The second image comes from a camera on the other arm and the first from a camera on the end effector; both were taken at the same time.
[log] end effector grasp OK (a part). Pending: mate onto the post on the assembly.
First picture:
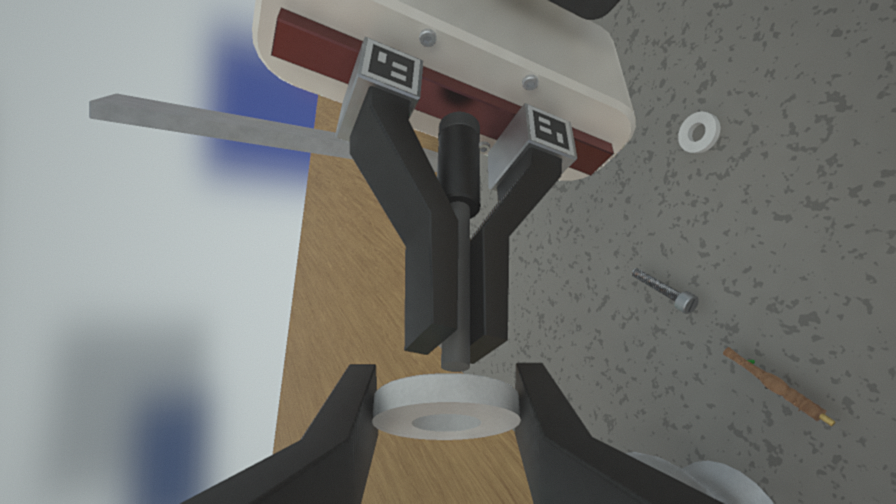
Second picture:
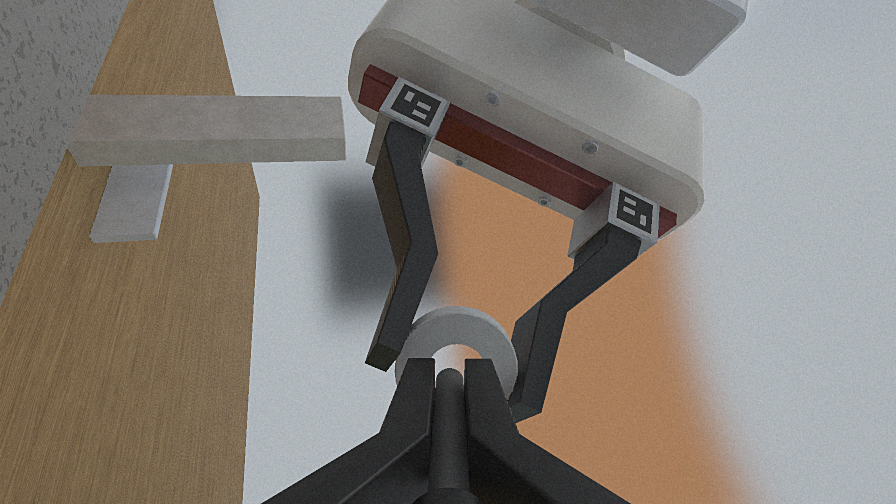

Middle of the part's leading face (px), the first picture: [446, 397]
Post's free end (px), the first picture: [455, 366]
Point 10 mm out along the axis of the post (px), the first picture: [454, 414]
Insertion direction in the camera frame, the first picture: [0.02, -0.83, 0.56]
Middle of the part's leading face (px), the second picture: [456, 371]
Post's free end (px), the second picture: [449, 381]
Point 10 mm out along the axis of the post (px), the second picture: [449, 362]
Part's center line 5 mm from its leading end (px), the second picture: [455, 362]
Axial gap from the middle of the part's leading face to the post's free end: 6.5 mm
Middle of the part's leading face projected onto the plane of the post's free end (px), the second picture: [456, 384]
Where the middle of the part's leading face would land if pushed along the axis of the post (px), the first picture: [447, 366]
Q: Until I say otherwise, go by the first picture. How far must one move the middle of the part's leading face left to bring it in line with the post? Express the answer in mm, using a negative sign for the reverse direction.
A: -1.8
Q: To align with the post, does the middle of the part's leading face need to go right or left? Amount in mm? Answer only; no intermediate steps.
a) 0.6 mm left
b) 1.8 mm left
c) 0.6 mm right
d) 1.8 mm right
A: d
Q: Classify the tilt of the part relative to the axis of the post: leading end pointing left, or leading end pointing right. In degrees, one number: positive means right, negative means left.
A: -2
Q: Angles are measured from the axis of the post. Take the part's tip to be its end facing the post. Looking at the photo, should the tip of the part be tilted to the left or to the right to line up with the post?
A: To the right.
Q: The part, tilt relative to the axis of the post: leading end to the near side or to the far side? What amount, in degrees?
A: 0°
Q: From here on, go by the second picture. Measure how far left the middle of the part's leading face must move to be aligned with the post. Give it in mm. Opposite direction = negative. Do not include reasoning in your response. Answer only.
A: +1.6
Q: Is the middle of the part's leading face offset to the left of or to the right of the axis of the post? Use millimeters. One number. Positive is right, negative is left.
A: +1.6
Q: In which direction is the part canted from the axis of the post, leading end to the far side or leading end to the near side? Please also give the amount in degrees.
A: Far side, 1°
